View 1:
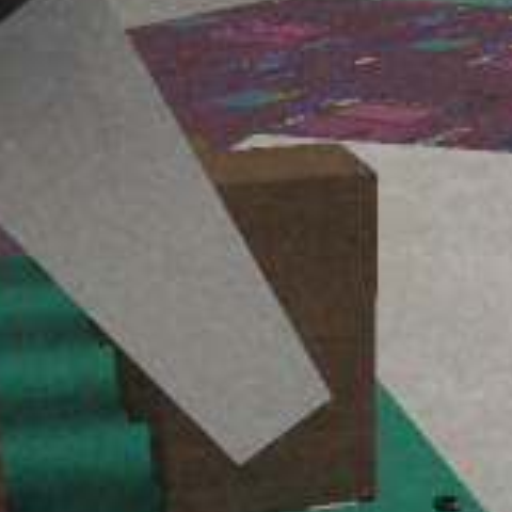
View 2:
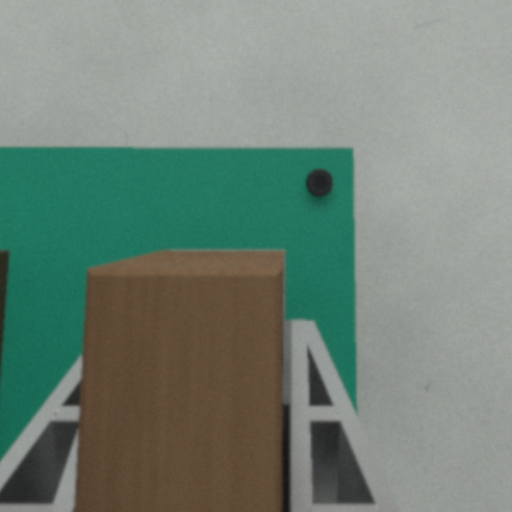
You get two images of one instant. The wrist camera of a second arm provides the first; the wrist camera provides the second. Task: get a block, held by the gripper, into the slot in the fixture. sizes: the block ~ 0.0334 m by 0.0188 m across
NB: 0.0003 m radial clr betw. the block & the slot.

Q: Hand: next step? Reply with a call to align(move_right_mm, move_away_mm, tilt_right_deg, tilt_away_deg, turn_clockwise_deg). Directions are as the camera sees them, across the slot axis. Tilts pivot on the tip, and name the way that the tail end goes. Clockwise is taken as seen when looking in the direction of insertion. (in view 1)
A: align(-0.3, 0.0, 0, 0, 0)
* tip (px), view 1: [262, 488]
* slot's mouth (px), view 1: [260, 489]
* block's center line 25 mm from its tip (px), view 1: [255, 341]
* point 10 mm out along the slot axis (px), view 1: [257, 433]
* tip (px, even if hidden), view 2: [220, 365]
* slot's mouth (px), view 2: [220, 367]
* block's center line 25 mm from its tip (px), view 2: [205, 399]
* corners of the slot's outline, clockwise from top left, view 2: [159, 250], [285, 250], [284, 491], [151, 491]
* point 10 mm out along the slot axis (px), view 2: [214, 379]
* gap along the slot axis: 0.2 mm
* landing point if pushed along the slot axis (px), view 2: [220, 364]
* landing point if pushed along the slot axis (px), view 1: [262, 489]
